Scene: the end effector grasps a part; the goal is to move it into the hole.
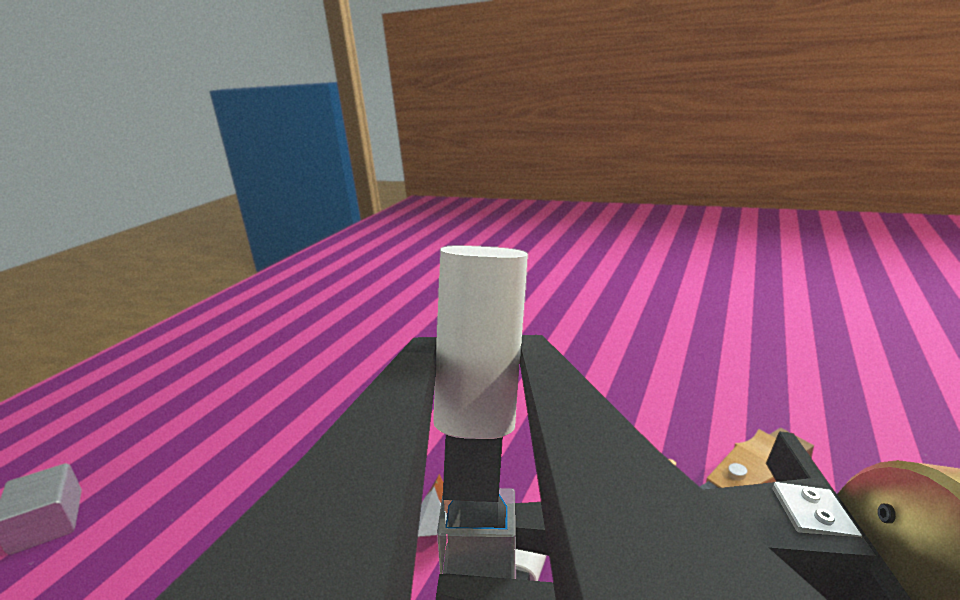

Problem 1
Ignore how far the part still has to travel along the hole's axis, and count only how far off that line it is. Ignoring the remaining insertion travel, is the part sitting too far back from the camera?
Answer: Yes.

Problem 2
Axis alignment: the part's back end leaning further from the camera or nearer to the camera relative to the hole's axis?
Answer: Further

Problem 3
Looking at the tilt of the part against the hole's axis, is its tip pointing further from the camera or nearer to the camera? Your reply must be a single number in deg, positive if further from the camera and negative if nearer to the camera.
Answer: -11

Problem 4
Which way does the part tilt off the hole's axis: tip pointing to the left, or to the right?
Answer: Left

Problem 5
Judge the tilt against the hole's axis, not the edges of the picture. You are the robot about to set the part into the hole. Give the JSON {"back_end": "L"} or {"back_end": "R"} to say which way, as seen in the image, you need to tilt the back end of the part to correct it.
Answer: {"back_end": "L"}

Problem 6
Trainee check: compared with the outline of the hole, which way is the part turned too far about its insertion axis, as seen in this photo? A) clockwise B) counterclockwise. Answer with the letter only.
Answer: B

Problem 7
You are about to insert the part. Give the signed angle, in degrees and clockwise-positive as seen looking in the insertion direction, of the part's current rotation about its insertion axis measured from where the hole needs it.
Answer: -3°

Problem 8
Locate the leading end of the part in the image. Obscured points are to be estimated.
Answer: [470, 489]

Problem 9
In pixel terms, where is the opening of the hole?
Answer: [477, 509]

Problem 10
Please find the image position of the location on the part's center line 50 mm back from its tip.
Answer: [482, 286]

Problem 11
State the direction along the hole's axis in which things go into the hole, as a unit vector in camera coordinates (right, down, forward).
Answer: [0.02, 0.91, 0.41]

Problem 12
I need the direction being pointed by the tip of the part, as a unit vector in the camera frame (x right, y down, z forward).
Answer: [-0.06, 0.97, 0.22]

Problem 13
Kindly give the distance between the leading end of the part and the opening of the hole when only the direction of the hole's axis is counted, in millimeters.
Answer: 4.1 mm

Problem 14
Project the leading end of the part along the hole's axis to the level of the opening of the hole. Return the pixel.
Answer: [470, 502]
